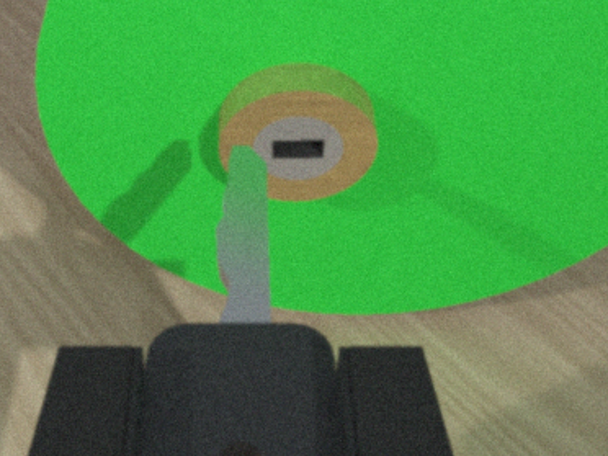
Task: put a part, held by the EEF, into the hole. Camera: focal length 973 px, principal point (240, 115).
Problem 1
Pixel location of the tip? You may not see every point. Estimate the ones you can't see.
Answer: (240, 153)

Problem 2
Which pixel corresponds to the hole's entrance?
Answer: (298, 149)

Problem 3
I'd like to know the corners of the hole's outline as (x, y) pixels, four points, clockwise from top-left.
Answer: (272, 140), (324, 139), (323, 158), (272, 158)

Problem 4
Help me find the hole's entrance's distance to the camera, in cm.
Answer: 13.0 cm

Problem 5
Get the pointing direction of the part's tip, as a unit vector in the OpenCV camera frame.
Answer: [0.00, -0.69, 0.72]

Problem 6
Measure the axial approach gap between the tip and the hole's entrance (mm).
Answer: 9 mm

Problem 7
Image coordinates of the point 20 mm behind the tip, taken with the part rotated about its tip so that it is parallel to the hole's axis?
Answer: (240, 288)

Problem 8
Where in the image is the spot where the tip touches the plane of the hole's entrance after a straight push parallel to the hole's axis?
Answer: (240, 101)

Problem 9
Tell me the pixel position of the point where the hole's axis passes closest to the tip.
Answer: (301, 200)

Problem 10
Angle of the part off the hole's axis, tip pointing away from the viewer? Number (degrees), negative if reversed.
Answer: 0

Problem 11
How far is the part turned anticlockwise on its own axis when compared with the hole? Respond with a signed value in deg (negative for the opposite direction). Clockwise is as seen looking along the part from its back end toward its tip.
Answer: -1

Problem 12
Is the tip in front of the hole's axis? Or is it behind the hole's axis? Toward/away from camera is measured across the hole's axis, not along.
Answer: In front

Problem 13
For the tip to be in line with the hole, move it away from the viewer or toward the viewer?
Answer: Away
